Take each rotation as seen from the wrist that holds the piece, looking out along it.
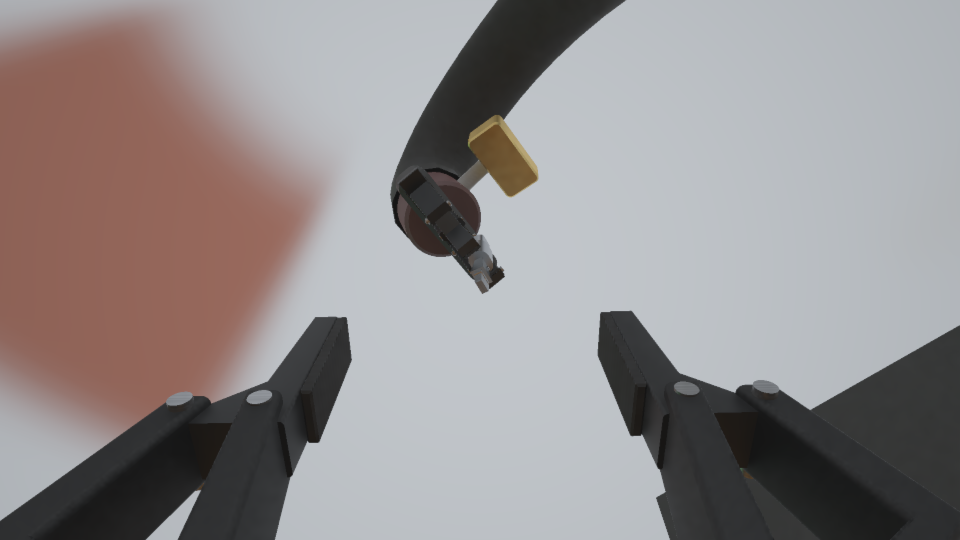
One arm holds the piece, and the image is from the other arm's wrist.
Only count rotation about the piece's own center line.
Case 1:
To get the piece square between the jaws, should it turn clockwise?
yes

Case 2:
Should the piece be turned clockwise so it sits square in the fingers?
yes
